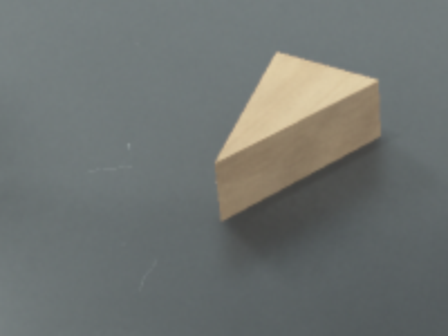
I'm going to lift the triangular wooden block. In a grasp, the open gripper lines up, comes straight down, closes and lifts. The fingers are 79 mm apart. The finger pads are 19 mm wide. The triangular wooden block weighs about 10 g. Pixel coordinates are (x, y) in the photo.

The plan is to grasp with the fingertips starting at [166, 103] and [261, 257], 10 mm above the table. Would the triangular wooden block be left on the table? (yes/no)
no
